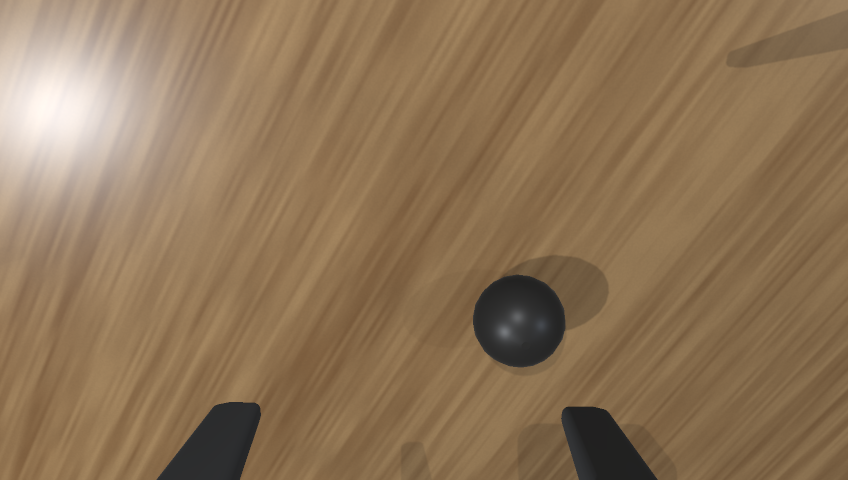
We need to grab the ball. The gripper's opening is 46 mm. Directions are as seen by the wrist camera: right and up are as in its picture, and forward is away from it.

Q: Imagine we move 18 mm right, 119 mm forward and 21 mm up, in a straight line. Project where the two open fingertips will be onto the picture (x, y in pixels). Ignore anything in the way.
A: (404, 255) and (539, 257)

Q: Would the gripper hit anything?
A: No.
